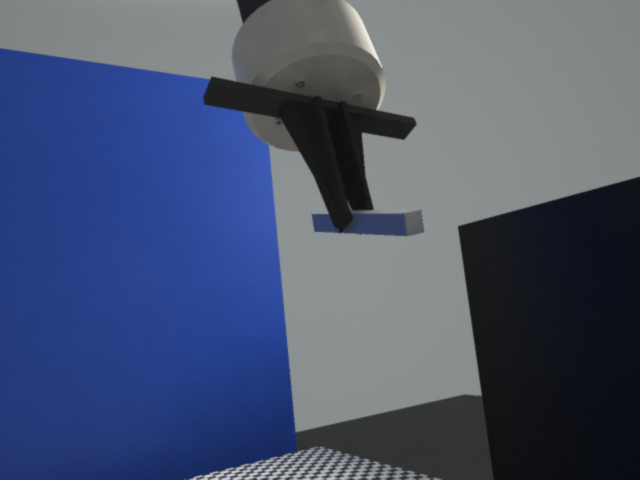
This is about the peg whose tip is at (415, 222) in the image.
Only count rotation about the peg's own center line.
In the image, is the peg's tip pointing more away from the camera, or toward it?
Toward
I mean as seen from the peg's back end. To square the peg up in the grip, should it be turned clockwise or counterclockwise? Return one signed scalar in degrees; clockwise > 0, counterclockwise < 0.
-14
